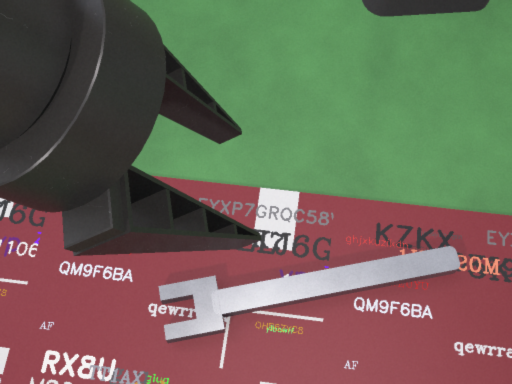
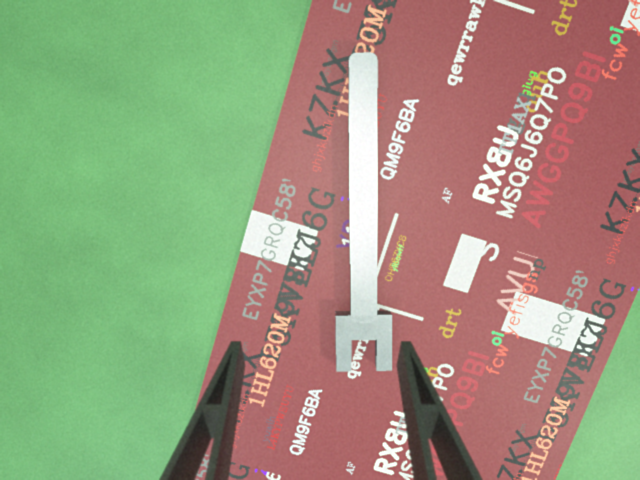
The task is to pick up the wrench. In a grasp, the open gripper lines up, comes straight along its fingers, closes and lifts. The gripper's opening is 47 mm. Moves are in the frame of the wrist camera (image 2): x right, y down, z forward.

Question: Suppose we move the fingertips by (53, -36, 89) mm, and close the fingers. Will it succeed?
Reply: No.

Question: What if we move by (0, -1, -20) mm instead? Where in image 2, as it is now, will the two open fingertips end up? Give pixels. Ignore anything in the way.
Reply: (228, 369) and (413, 369)

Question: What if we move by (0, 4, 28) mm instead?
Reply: (255, 343) and (383, 343)
